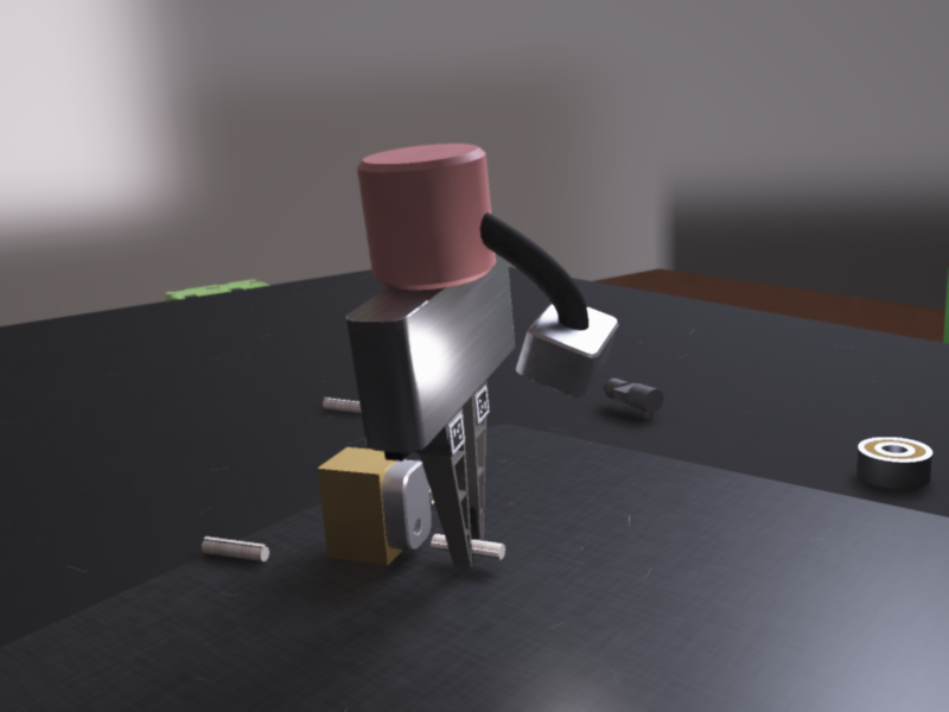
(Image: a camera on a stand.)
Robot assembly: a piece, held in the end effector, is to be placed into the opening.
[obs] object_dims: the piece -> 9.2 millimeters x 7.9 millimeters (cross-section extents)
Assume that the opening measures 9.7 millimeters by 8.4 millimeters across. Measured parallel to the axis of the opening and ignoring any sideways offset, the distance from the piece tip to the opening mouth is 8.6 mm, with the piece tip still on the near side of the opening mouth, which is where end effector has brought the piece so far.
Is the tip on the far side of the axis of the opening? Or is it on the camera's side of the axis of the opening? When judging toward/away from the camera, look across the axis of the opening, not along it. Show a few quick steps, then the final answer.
Tip at (434, 541), opening at (418, 526)
Gap along the axis ≈ 8.6 mm
Pushed straight in, it lands at (420, 539)
Its miss has a component of 3.9 px away from the camera
Scale that way ≈ 0.76 px/mm
Offset = 3.9 / 0.76 = 5.1 mm
So: Far side
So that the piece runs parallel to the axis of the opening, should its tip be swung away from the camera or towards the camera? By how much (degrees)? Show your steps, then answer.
Tip at (434, 541)
30 mm back along its center line: (485, 549)
If it were straight, that would be at (487, 548)
The difference has a component of 1.1 px towards the camera
At about 0.65 px/mm, that's 1.1 / 0.65 = 1.7 mm
Its tail end leans asin(1.7 / 30) = 3° that way, so its tip points away from the camera
So: 3° towards
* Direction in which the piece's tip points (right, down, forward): [-0.91, -0.05, 0.42]
